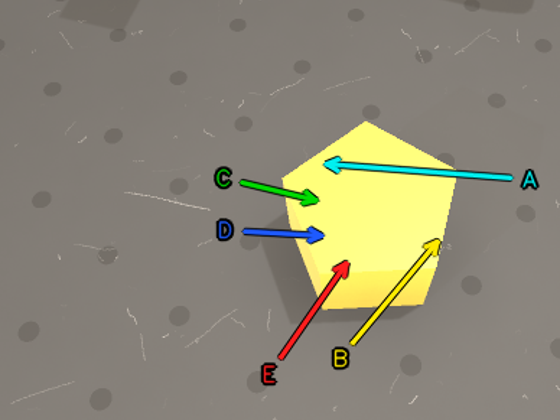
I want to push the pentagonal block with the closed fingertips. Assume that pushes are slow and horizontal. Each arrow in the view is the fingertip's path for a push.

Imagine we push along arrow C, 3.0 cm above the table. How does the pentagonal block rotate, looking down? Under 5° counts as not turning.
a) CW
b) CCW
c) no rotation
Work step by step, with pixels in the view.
The push goes from (241, 182) to (315, 200).
In the view, it goes mostly right.
The center of mass is at (369, 223). Projected to the push's height, it's at (371, 212).
The push's line passes through the center of mass.
Pushing right, through the center of mass, slides it with almost no turn.
Answer: c
